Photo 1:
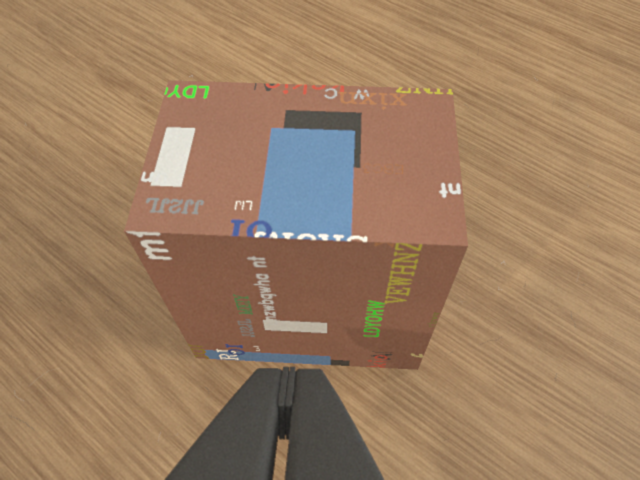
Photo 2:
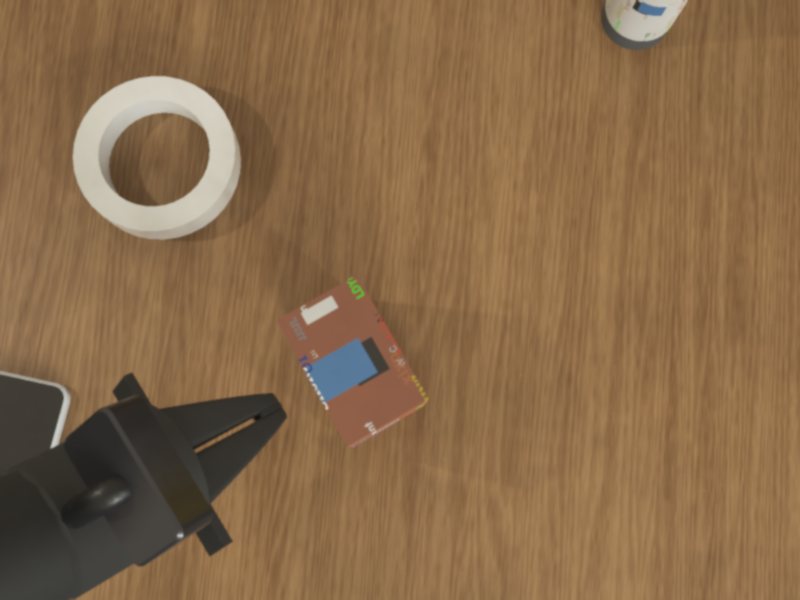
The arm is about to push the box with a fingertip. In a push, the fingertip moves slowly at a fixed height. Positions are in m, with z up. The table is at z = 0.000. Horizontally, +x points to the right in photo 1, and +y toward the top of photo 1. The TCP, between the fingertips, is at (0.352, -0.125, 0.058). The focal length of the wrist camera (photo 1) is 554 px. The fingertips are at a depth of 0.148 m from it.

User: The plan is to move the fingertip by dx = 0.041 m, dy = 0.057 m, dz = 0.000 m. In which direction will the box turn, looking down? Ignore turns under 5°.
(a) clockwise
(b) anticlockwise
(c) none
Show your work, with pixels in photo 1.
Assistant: The push goes from (289, 382) to (422, 207).
In photo 1, it goes mostly up.
The center of mass is at (307, 241). Projected to the push's height, it's at (305, 218).
The push's line passes right of the center of mass.
Pushing up, right of the center of mass, turns it counterclockwise.
Answer: b

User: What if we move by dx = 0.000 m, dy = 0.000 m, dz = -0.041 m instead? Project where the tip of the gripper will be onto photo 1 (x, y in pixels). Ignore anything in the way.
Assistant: (297, 422)

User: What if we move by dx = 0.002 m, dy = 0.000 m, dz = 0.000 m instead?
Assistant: (297, 382)

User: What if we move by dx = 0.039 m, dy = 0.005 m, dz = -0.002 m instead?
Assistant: (432, 368)

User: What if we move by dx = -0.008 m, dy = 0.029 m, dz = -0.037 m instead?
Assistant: (275, 335)

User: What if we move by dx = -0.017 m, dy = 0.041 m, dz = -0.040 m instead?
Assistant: (252, 307)

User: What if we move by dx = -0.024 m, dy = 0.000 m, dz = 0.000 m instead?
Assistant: (198, 383)

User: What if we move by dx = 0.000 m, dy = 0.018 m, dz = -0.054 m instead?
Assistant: (299, 381)

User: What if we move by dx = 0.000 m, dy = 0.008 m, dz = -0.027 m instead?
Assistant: (295, 385)
